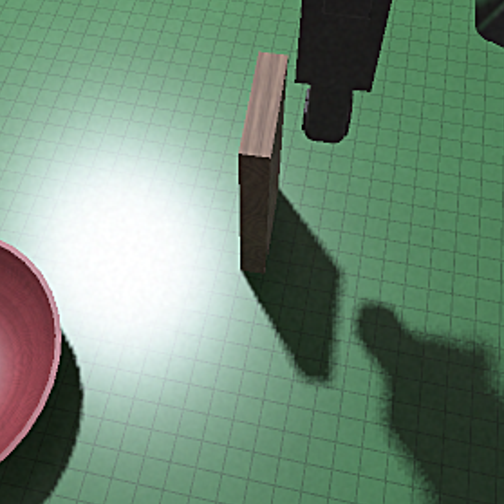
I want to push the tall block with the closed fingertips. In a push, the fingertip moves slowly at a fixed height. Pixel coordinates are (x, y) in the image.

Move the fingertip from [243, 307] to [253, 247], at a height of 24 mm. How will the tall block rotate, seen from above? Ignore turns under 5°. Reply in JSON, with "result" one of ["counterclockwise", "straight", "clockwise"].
{"result": "straight"}
